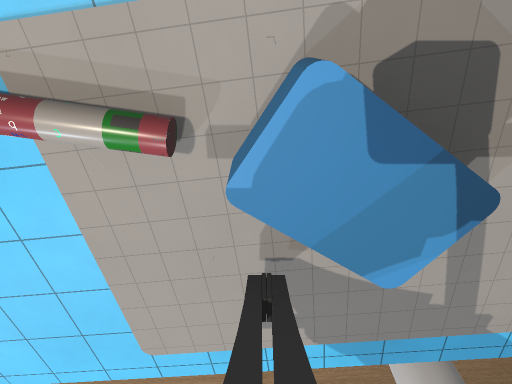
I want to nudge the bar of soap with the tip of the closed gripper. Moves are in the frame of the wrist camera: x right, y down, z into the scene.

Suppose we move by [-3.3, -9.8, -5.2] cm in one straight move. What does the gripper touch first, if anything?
The bar of soap

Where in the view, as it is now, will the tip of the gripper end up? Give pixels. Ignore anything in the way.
[167, 26]

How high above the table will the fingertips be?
1.6 cm

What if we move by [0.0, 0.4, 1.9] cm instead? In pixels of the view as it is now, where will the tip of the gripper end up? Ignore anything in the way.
[264, 280]

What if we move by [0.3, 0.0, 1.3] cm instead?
[271, 276]
